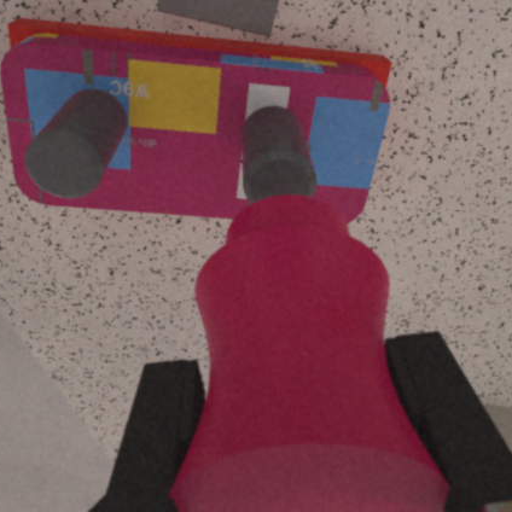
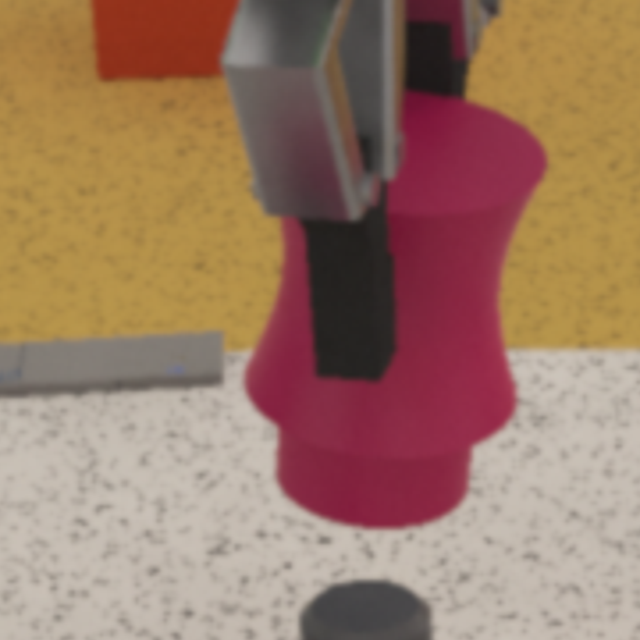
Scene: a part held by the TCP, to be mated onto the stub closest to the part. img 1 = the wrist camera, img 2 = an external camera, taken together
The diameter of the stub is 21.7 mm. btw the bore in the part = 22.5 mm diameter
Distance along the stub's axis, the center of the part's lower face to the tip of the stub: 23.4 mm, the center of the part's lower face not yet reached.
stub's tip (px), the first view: (280, 186)
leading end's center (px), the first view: (287, 241)
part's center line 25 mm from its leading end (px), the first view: (294, 328)
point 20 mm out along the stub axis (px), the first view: (286, 226)
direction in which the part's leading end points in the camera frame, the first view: [0.00, -0.58, 0.81]
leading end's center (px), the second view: (371, 478)
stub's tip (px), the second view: (365, 605)
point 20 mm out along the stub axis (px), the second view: (360, 495)
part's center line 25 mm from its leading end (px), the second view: (384, 340)
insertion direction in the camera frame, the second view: [0.06, 0.88, 0.47]
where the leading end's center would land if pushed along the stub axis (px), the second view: (377, 607)
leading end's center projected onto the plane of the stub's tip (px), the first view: (279, 193)

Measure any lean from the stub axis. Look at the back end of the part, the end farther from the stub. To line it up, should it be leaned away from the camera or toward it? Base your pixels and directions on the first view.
Toward it

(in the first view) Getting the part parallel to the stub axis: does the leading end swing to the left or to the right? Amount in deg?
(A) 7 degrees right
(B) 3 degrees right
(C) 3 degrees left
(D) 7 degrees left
C

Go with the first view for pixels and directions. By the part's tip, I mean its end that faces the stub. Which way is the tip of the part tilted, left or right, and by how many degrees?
Right, 3 degrees

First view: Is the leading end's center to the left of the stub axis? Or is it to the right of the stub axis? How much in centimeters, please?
0.04 cm left

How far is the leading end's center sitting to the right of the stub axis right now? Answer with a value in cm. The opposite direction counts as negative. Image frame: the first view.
-0.04

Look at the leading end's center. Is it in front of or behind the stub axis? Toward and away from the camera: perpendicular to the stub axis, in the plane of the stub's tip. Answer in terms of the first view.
behind
